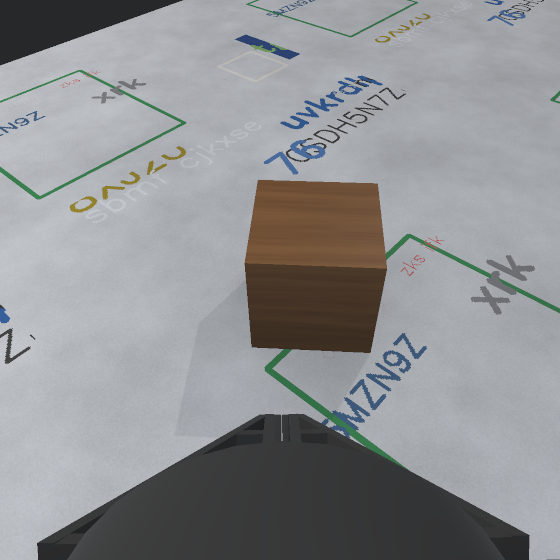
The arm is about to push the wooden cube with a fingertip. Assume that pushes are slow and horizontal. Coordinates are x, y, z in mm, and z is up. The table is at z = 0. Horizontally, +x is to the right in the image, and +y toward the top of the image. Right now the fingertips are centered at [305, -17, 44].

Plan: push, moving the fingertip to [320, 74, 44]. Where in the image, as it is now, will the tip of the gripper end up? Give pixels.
[318, 225]

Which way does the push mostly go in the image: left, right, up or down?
up

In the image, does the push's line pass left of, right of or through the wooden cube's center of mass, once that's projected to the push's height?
Through it

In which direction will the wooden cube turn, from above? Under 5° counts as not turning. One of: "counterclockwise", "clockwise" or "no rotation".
no rotation
